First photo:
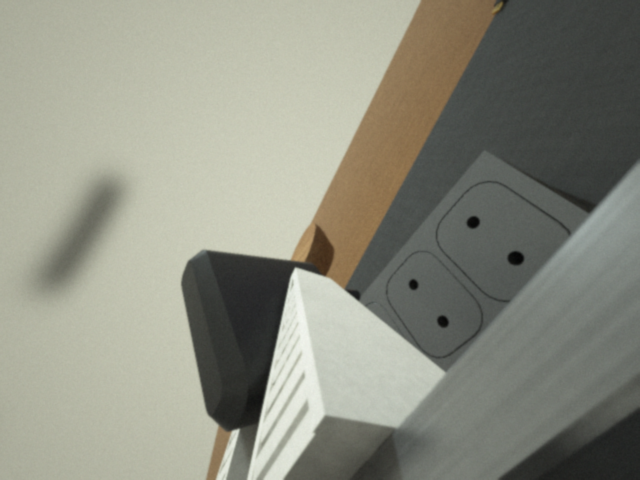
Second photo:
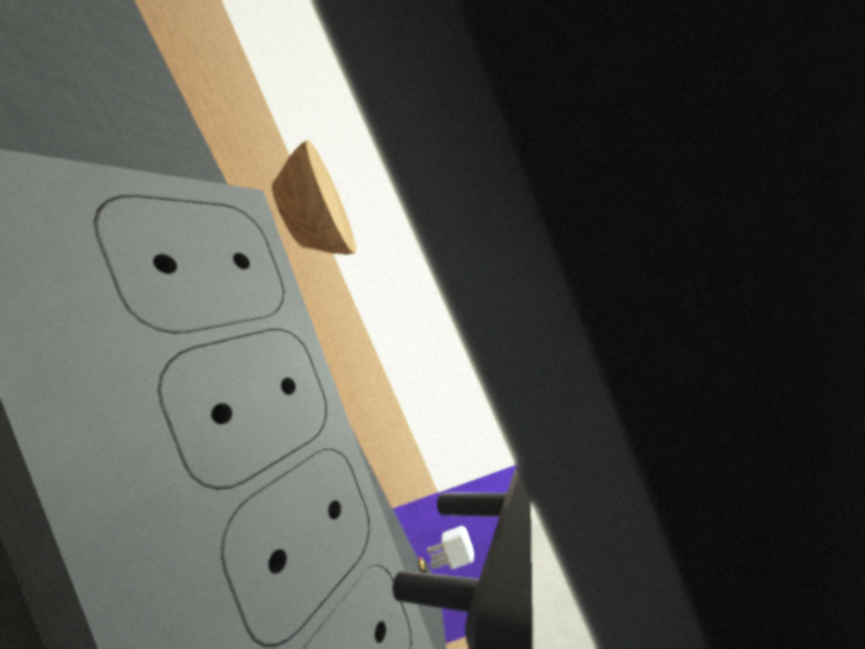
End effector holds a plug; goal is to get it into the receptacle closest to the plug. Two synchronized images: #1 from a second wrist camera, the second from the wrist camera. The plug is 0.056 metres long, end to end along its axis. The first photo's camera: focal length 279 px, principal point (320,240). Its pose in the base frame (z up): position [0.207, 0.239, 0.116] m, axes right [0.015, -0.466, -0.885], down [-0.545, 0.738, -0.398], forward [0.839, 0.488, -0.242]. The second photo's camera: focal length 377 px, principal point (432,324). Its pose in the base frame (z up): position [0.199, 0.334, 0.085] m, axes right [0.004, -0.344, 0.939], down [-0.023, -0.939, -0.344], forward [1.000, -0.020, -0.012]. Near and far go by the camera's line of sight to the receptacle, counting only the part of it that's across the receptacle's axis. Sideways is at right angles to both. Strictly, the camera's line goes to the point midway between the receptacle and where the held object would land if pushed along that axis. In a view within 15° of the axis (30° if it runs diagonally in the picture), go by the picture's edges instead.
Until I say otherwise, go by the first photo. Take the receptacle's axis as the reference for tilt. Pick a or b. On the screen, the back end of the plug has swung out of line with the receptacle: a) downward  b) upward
b
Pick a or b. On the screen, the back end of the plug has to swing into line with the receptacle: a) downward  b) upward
a
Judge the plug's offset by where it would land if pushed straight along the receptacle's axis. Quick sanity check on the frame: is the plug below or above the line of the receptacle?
Below
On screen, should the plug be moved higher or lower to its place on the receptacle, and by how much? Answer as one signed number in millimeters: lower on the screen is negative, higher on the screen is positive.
+3.0 mm
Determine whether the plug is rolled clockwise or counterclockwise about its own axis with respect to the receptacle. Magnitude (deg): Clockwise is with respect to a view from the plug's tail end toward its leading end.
Counterclockwise, 8 deg
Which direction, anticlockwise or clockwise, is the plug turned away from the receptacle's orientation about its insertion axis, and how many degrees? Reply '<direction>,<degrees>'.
anticlockwise,8
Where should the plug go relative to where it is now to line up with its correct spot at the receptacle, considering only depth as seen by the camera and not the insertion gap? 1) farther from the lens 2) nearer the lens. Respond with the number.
1
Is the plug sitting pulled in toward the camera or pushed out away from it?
Pulled in toward the camera, 1.8 mm.
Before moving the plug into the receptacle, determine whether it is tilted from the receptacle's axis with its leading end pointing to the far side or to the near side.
Far side
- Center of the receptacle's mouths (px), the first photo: (427,302)
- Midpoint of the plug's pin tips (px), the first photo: (373,316)
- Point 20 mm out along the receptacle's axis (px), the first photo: (397,304)
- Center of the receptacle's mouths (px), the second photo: (308,533)
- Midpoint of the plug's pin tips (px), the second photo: (421,540)
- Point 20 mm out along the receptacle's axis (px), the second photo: (368,531)
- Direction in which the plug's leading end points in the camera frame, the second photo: [-0.85, 0.22, 0.48]
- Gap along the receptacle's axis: 36.6 mm
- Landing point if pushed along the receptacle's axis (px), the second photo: (297,542)
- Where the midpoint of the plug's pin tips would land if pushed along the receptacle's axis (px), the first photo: (432,309)
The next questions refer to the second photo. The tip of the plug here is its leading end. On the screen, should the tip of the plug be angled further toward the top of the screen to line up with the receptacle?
No
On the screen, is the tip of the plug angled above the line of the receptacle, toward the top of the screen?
Yes
